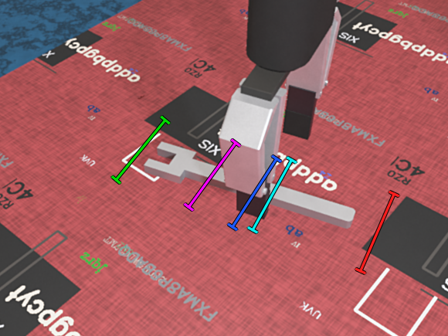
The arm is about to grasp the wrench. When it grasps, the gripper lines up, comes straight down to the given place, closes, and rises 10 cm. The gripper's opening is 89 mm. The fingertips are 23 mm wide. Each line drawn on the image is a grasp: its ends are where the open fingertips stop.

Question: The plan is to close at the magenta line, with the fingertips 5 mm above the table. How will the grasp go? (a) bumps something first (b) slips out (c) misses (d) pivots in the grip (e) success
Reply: e
